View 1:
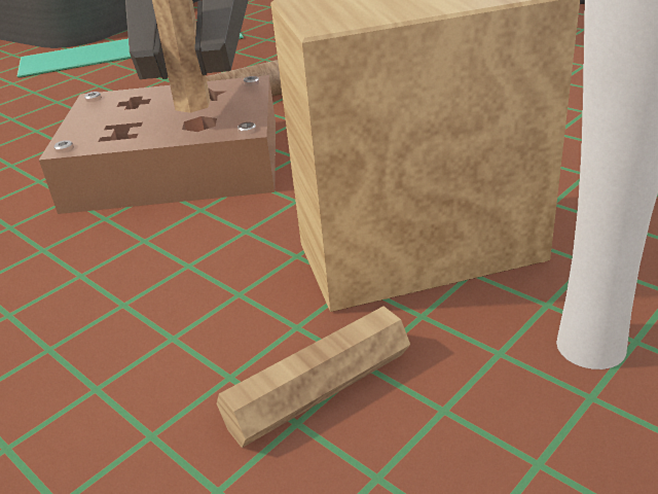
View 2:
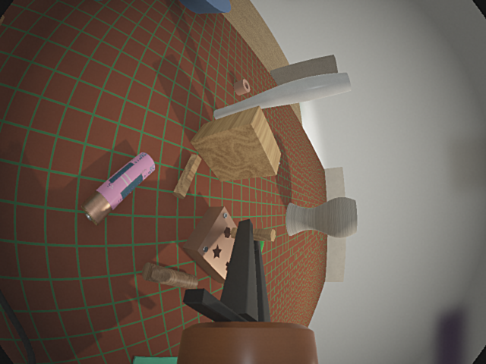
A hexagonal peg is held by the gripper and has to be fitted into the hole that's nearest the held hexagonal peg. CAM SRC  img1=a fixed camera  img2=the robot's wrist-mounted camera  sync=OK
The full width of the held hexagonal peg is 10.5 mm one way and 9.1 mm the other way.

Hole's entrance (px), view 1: (199, 123)
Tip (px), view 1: (192, 105)
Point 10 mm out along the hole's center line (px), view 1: (192, 90)
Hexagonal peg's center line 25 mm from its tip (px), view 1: (175, 13)
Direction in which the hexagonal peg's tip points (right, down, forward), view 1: [0.08, 0.83, 0.55]
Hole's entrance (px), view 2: (227, 232)
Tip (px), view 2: (233, 233)
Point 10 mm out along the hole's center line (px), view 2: (237, 233)
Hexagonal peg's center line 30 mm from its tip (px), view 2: (265, 235)
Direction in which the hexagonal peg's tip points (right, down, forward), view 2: [-0.85, 0.09, 0.52]
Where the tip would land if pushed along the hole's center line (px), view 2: (228, 232)
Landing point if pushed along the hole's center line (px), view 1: (196, 124)
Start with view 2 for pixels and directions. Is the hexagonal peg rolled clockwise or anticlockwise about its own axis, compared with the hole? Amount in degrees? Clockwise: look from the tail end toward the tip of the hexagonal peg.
Clockwise, 1.1°
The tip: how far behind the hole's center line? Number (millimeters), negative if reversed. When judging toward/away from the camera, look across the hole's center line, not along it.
1
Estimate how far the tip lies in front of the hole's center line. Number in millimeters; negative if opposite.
-1
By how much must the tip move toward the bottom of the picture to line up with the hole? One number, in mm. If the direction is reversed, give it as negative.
0
